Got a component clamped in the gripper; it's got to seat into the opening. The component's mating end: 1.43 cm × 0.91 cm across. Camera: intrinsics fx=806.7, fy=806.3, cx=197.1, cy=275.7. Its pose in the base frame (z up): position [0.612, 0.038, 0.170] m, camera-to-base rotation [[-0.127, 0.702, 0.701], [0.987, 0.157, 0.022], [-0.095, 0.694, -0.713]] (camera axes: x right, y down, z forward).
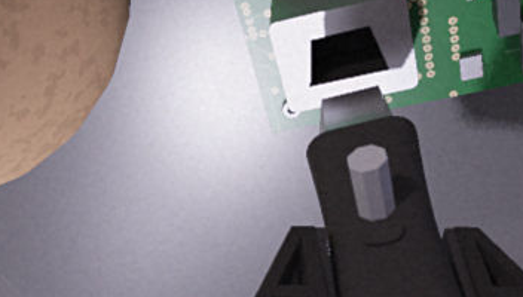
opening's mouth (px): (344, 56)
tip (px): (353, 111)
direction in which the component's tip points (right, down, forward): [0.00, -0.72, 0.69]
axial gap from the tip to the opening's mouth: 10 mm
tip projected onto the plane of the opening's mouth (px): (351, 83)

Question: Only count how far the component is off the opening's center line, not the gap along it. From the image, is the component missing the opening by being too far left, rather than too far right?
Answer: No

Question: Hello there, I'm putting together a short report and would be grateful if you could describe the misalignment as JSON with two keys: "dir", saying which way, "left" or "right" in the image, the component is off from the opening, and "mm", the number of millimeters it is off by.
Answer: {"dir": "right", "mm": 1}

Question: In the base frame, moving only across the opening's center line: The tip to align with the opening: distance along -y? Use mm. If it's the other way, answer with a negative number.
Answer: 3

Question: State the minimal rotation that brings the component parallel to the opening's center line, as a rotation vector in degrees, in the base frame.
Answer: [6, -1, 0]

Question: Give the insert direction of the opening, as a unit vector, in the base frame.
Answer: [0.00, 0.00, -1.00]

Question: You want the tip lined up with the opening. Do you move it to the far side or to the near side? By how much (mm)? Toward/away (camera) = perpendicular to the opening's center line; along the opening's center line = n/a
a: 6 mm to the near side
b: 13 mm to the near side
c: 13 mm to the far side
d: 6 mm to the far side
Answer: a

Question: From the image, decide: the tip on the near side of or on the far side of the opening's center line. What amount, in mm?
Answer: far side, 6 mm

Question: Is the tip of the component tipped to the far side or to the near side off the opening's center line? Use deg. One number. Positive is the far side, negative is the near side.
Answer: -3

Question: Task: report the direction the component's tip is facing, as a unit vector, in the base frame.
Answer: [-0.02, -0.10, -1.00]

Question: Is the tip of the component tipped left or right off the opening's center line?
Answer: left

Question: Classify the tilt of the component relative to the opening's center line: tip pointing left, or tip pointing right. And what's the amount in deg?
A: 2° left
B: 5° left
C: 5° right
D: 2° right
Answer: B
